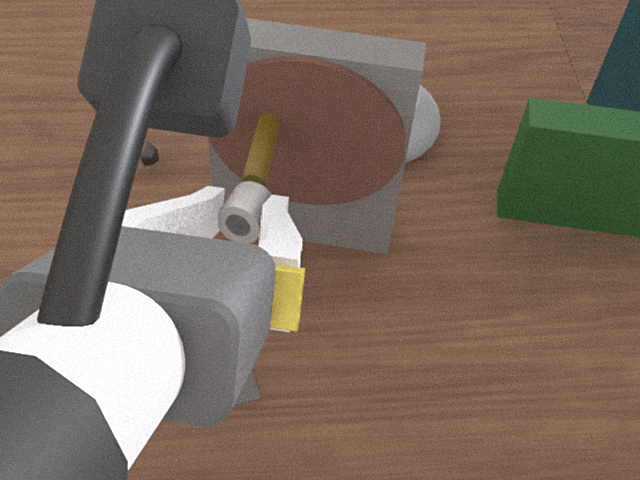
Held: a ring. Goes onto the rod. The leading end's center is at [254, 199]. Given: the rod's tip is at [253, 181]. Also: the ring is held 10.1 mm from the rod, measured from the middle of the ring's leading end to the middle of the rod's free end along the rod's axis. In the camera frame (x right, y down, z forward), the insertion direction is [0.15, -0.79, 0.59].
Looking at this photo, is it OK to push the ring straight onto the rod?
No. Tilt the ring's back end 12° right and 10° away from the camera, pivoting on its leading end. Move the ring 3.0 mm left and 1.6 mm towards the camera. Then slide it straight on.

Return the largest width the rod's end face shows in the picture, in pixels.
20

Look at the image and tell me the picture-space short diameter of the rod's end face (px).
13

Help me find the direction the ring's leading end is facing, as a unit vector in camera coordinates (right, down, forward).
[0.32, -0.61, 0.73]

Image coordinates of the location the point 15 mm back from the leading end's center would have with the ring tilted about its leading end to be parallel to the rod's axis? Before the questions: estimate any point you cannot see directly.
[248, 222]

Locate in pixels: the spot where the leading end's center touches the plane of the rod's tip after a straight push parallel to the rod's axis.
[258, 185]
